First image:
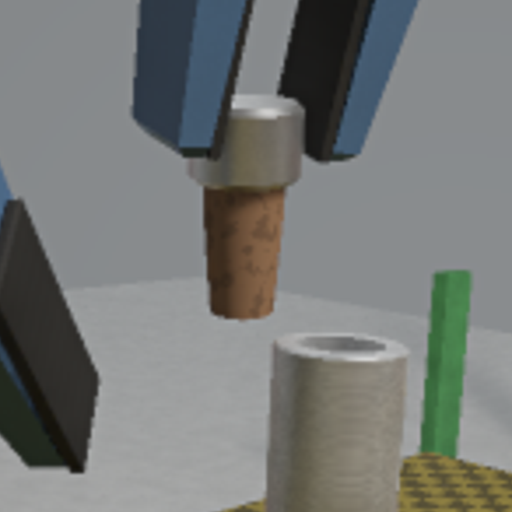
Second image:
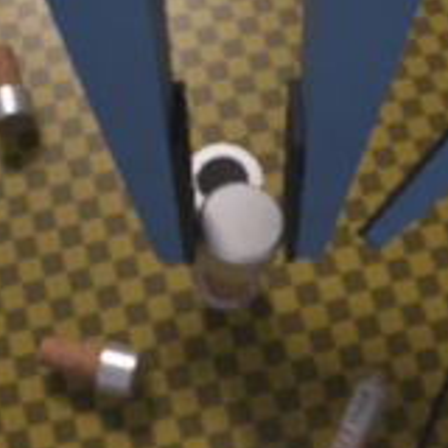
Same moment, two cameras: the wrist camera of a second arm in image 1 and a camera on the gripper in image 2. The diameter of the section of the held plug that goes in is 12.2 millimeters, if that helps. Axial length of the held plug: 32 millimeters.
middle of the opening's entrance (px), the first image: x=341, y=344
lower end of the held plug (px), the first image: x=241, y=310
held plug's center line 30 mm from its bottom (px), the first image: x=246, y=117
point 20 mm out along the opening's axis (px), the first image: x=351, y=201
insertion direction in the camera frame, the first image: [-0.08, 0.96, 0.25]
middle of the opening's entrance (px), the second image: x=222, y=180
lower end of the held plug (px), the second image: x=226, y=281
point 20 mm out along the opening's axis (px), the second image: x=220, y=145
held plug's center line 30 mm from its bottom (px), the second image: x=241, y=225
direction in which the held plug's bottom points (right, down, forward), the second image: [-0.09, 0.39, 0.91]
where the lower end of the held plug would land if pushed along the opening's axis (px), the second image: x=226, y=282
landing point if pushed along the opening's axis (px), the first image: x=241, y=315
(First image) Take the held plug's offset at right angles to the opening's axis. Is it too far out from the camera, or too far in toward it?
Too far out from the camera, 20.0 mm.
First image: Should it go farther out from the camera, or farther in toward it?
Farther in toward the camera, 20.0 mm.
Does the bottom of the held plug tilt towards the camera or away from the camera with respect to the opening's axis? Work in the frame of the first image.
away
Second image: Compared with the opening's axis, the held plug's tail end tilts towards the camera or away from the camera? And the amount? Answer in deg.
away, 6.1°
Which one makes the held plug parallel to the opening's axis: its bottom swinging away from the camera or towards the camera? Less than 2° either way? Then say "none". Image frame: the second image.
away
